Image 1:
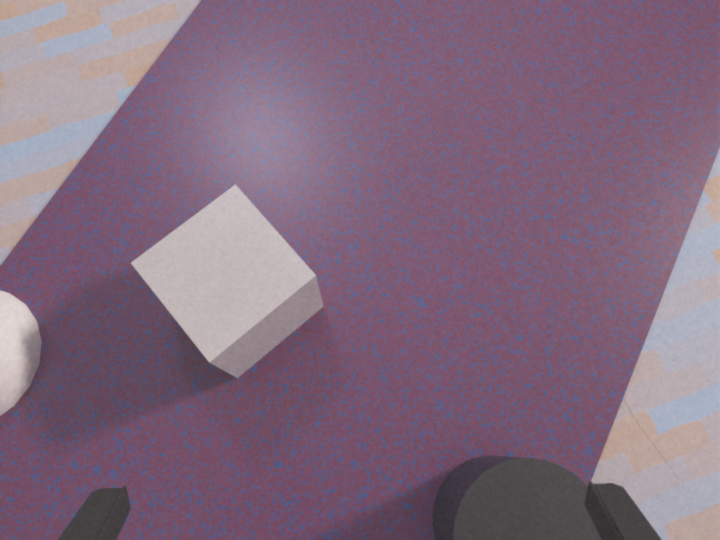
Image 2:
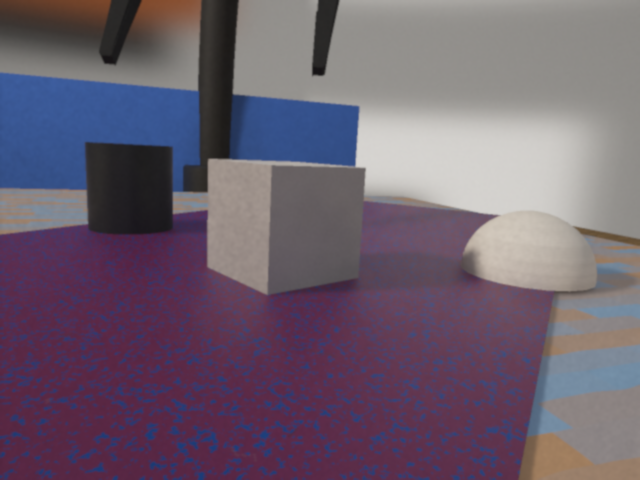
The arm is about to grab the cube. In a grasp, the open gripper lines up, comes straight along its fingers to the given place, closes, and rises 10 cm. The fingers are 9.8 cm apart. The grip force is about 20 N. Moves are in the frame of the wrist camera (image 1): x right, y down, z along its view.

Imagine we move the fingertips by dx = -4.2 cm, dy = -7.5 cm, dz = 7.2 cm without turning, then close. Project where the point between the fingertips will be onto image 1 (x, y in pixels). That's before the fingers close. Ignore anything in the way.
(236, 190)

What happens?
It slips out of the fingers as they lift.

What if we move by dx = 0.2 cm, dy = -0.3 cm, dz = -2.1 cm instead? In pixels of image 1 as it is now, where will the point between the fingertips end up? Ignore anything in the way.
(370, 528)

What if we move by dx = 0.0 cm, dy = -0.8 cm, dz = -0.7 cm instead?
(358, 467)

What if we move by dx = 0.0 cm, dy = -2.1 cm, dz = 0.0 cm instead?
(358, 395)

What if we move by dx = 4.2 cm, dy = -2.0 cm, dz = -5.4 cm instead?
(704, 506)

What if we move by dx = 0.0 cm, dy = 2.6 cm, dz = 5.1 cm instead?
(358, 513)

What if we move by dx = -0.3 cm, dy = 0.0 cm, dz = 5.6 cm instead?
(347, 424)
